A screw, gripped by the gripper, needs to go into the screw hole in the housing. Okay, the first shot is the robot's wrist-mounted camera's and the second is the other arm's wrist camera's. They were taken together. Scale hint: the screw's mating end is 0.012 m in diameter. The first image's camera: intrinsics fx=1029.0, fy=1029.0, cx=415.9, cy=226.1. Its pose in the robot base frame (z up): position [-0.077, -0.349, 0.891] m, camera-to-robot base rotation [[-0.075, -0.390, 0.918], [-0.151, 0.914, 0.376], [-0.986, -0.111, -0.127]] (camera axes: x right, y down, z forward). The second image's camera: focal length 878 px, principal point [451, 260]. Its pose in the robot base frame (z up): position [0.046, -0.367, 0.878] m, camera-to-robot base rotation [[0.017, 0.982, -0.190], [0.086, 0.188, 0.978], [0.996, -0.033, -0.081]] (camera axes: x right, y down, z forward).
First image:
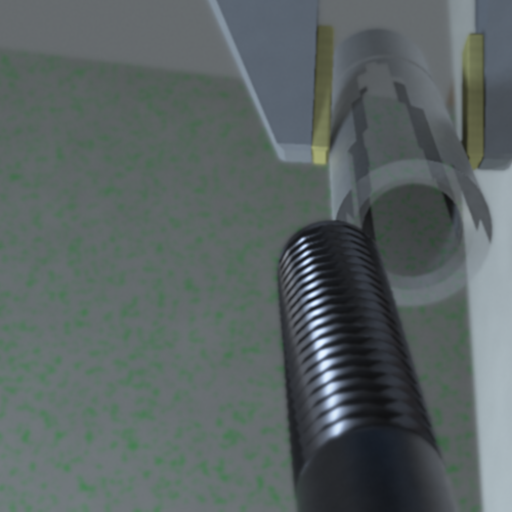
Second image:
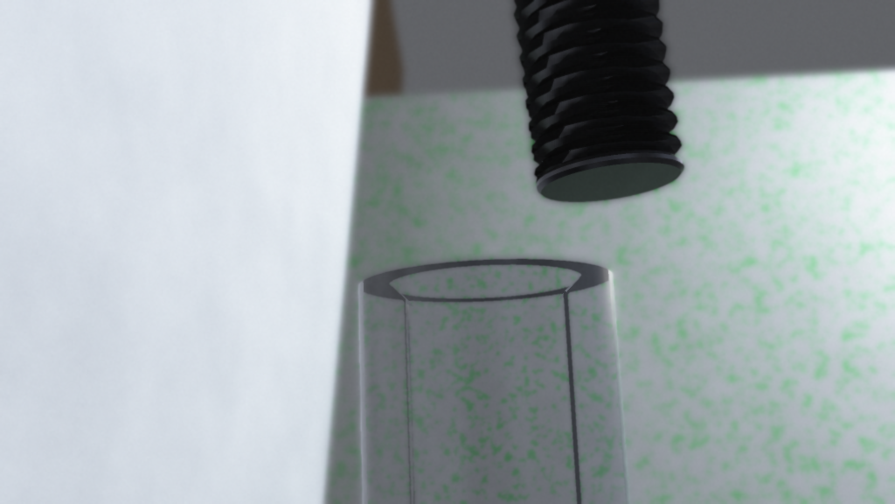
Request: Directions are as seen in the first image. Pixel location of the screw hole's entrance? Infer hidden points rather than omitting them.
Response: [413, 234]

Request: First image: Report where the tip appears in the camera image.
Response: [329, 266]

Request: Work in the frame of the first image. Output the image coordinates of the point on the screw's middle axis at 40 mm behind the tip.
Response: [371, 486]

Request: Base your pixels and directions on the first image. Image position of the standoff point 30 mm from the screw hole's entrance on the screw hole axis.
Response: [443, 364]

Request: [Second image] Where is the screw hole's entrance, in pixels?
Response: [485, 283]

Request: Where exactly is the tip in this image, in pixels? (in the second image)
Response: [610, 184]

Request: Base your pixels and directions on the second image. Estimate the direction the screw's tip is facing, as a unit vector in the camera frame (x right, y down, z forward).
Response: [0.10, 0.98, -0.18]

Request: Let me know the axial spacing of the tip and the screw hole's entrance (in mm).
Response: 7.6 mm

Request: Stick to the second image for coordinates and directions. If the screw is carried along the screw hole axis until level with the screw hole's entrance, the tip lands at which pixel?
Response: [617, 279]

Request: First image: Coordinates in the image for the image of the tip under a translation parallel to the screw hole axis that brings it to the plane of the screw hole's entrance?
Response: [328, 239]

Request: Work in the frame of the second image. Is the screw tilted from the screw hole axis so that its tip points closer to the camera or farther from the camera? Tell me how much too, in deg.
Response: farther, 1 degree

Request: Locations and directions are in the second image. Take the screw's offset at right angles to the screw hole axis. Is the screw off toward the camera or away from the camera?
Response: away from the camera

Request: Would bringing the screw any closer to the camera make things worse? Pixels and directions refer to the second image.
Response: No

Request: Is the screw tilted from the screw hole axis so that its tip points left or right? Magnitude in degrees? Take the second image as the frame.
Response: right, 3 degrees

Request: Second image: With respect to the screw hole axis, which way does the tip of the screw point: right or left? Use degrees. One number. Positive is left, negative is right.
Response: -3

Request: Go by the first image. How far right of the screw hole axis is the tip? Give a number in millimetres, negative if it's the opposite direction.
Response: -10.1

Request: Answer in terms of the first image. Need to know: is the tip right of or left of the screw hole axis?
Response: left

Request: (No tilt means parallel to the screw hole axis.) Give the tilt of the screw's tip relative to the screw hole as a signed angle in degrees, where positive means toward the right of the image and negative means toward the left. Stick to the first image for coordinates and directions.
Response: -4°
